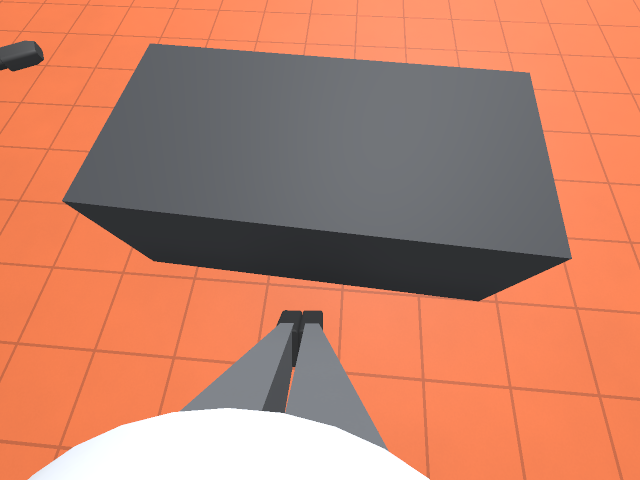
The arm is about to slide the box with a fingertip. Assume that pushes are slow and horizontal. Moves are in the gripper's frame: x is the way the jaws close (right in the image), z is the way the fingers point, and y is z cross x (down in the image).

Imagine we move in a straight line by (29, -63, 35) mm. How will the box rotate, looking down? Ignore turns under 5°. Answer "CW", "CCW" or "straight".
CCW
